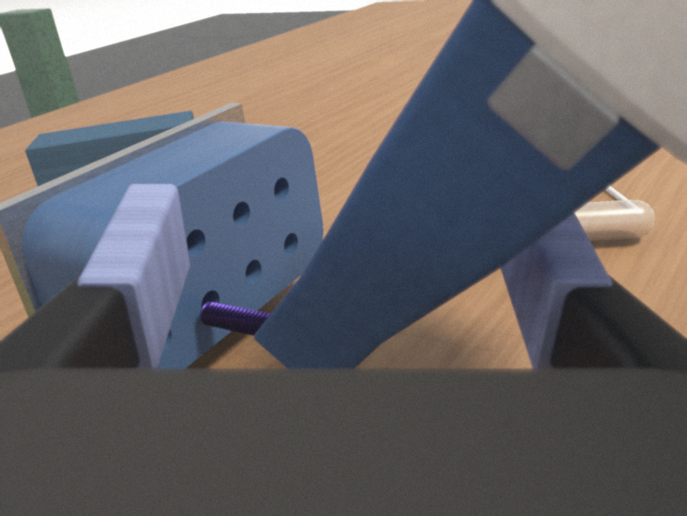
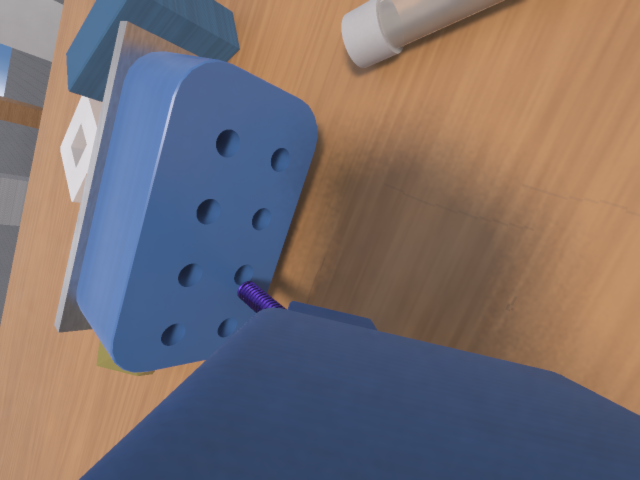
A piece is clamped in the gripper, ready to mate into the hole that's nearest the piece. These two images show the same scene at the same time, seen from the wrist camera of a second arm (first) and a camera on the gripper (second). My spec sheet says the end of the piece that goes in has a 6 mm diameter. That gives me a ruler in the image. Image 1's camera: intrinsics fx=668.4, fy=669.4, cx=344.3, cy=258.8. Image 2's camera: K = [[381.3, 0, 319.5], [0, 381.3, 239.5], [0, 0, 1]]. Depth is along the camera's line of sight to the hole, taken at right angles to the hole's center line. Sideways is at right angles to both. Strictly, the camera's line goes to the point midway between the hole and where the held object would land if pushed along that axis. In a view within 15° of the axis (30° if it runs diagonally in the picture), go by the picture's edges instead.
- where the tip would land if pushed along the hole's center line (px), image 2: (241, 286)
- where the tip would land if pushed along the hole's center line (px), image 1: (201, 311)
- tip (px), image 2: (246, 289)
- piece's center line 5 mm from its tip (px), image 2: (255, 298)
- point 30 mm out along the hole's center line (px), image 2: (317, 330)
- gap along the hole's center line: 2 mm
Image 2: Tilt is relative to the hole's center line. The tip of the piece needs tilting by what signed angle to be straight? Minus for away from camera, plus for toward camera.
+3°
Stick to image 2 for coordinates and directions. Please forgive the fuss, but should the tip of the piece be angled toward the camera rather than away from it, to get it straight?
Yes
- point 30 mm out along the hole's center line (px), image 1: (308, 329)
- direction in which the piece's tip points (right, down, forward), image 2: [-0.66, -0.36, 0.66]
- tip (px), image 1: (208, 313)
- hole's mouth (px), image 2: (244, 275)
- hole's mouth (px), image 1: (210, 303)
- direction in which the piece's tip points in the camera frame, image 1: [-0.83, -0.11, 0.55]
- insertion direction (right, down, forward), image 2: [-0.70, -0.37, 0.61]
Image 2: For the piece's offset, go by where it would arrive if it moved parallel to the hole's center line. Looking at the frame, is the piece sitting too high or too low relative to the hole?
Too low
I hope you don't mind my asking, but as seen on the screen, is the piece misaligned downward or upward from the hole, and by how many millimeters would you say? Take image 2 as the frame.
Downward, 3 mm
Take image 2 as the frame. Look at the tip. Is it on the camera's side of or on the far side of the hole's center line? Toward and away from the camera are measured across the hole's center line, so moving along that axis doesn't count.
far side
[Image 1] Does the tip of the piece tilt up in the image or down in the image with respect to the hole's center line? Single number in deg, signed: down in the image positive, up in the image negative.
3
